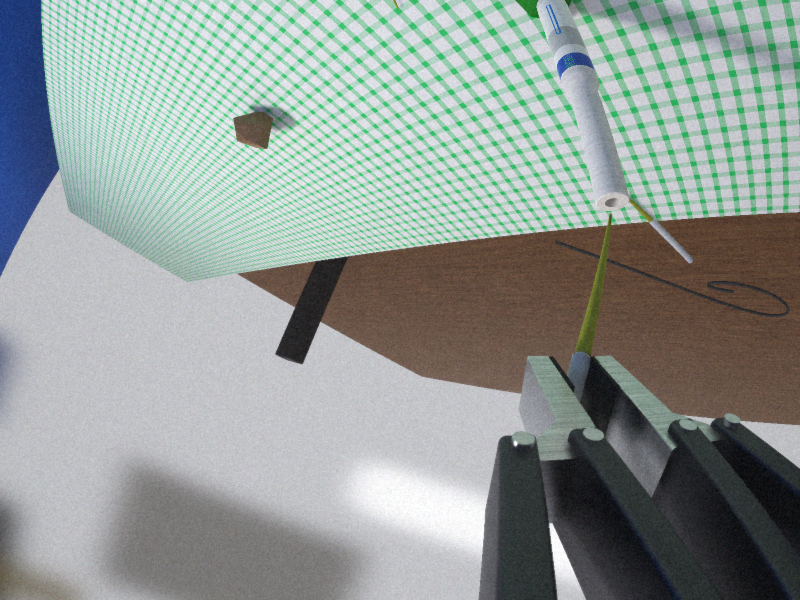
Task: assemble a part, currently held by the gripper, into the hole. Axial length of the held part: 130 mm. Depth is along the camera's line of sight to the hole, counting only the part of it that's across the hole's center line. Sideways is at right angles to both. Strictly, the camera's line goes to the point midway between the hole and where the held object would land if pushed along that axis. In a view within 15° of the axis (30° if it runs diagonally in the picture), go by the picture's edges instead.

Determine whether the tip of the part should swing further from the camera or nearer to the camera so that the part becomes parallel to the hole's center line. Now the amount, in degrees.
Nearer, 11°
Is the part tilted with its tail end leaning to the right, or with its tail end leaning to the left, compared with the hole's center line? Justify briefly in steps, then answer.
Tip at (610, 214)
50 mm back along its center line: (585, 341)
If it were straight, that would be at (630, 350)
The difference has a component of 42.2 px to the left
At about 3.01 px/mm, that's 42.2 / 3.01 = 14.0 mm
Its tail end leans asin(14.0 / 50) = 16° that way, so its tip points to the right
Final answer: Left
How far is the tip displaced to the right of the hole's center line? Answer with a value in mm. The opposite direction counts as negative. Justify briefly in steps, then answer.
Tip at (610, 214), hole at (612, 202)
Gap along the axis ≈ 2.7 mm
Pushed straight in, it lands at (609, 208)
Its miss has a component of 4.5 px to the left
Scale that way ≈ 2.62 px/mm
Offset = 4.5 / 2.62 = 1.7 mm
Final answer: -1.7
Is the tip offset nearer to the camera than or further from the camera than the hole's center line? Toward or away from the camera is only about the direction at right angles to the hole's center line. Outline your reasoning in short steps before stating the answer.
Tip at (610, 214), hole at (612, 202)
Gap along the axis ≈ 2.7 mm
Pushed straight in, it lands at (609, 208)
Its miss has a component of 4.9 px further from the camera
Scale that way ≈ 1.35 px/mm
Offset = 4.9 / 1.35 = 3.6 mm
Final answer: Further
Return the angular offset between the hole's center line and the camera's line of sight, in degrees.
60°
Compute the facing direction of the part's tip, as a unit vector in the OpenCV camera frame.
[0.37, -0.88, 0.30]
